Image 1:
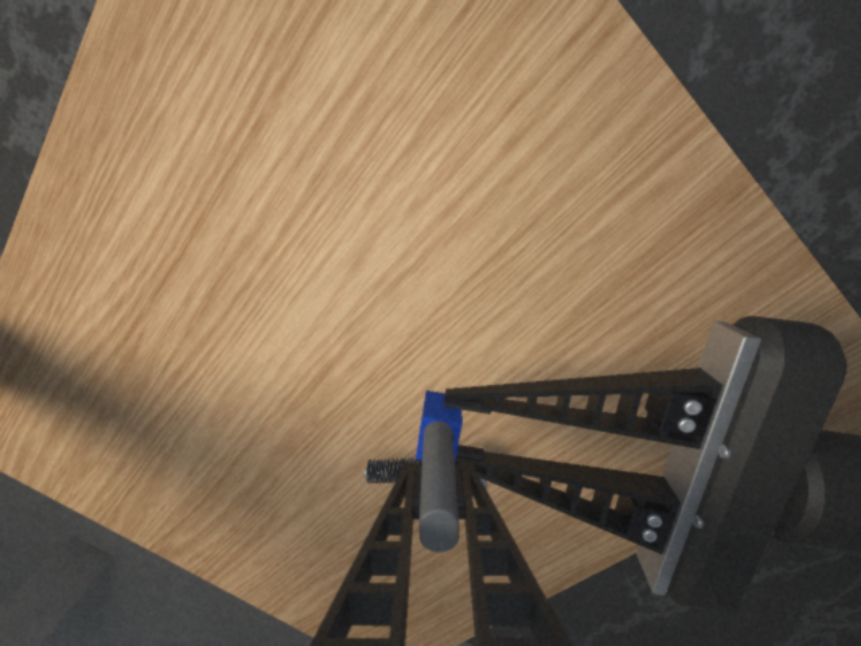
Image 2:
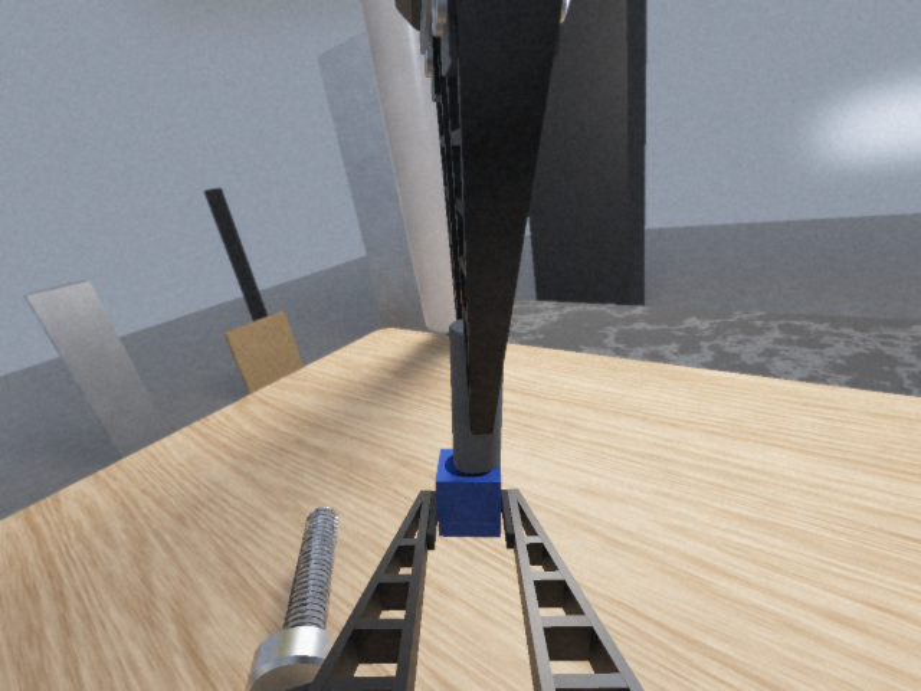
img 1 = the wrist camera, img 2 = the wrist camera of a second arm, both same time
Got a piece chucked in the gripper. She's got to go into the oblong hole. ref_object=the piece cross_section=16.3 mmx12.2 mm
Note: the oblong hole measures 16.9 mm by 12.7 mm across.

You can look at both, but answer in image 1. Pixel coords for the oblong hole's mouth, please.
[438, 441]
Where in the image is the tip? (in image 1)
[438, 437]
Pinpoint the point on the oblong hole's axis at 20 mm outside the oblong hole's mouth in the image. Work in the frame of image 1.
[436, 472]
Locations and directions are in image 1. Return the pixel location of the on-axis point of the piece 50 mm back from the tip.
[439, 531]
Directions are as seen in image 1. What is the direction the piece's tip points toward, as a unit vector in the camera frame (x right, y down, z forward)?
[0.01, -0.29, 0.96]
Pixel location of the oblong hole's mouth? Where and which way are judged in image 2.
[469, 464]
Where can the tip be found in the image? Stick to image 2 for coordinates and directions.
[476, 461]
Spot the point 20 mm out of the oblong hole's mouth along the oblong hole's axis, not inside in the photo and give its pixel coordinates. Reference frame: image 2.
[467, 414]
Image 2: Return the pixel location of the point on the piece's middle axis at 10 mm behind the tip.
[476, 437]
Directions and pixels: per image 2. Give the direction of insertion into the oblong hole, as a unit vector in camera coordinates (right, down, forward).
[0.03, 0.92, 0.39]
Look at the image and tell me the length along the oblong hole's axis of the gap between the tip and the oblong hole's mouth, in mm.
0.8 mm
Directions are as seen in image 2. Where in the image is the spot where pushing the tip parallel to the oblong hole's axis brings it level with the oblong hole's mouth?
[476, 463]
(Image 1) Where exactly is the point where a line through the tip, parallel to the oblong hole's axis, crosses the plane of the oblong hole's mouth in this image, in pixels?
[438, 436]
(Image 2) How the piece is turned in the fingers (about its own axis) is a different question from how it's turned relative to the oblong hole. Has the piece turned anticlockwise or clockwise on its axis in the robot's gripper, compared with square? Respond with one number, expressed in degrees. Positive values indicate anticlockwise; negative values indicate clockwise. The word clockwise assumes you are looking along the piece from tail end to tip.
0
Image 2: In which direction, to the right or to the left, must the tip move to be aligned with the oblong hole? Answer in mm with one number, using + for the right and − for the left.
-2.7
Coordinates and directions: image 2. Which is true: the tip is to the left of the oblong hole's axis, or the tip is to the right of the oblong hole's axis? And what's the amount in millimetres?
Right, 2.7 mm
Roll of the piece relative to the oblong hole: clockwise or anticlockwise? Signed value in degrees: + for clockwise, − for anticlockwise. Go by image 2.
-9
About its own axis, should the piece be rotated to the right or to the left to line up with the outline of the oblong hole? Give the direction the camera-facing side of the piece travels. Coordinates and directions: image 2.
Left
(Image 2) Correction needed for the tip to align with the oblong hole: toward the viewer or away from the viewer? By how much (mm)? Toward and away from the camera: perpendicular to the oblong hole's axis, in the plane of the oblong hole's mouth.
Toward, 0.4 mm
